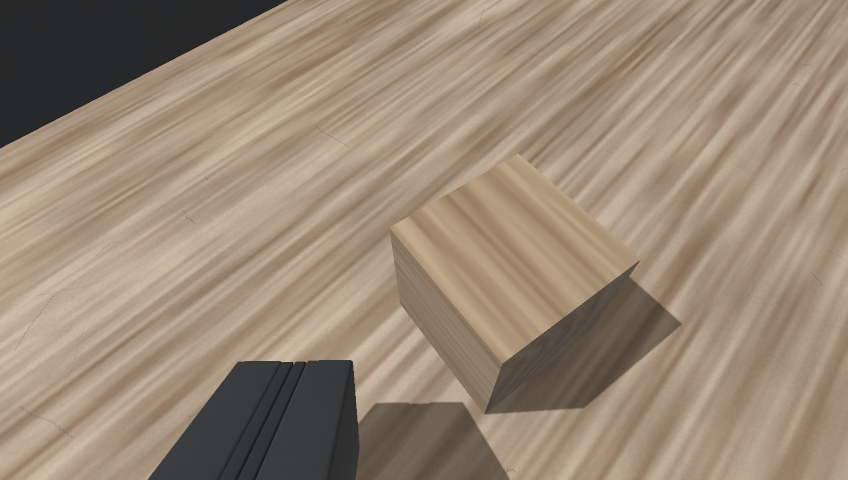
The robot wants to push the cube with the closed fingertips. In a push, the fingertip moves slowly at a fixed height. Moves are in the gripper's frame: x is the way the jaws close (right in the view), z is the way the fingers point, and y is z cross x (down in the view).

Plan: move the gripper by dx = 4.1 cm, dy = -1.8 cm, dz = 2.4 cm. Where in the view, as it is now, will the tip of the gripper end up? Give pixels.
(478, 283)

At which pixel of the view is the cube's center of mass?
(501, 285)

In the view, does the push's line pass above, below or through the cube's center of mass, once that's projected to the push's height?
Through it

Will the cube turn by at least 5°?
No
